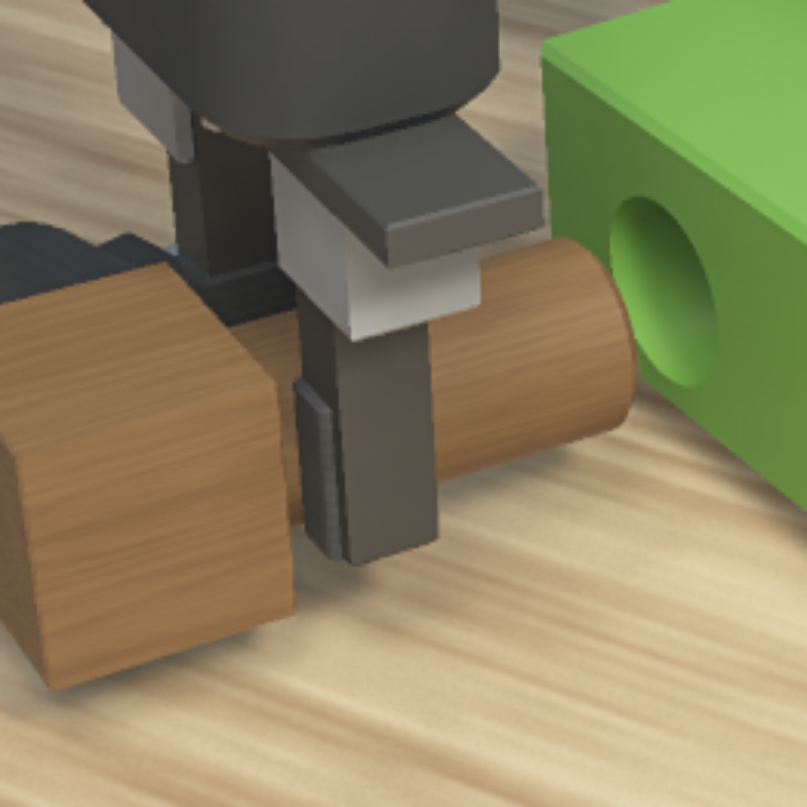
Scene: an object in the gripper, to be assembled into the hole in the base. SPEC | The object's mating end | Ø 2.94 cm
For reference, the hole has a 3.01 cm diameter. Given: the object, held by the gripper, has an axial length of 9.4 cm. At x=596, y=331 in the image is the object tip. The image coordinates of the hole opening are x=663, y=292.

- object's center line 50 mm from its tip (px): x=284, y=421
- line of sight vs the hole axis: 63 degrees
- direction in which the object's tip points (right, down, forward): [0.86, -0.29, 0.43]
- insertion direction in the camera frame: [0.83, -0.34, 0.44]
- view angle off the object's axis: 66 degrees
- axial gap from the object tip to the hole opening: 15.2 mm
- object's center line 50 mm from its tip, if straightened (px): x=293, y=439
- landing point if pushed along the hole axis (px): x=682, y=300

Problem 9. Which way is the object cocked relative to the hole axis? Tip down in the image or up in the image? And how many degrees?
down, 3 degrees

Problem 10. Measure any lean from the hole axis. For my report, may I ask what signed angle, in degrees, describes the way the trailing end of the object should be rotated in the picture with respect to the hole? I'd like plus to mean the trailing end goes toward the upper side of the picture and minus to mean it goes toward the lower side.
-3°

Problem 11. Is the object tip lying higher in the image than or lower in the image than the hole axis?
lower

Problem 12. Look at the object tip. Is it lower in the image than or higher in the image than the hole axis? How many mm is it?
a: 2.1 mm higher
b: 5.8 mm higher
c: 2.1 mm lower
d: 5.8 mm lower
c

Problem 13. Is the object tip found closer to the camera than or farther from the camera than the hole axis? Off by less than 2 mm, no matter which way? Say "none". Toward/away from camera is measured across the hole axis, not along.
closer

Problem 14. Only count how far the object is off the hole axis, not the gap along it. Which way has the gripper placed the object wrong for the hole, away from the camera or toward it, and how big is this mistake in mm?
Toward the camera, 5.2 mm.
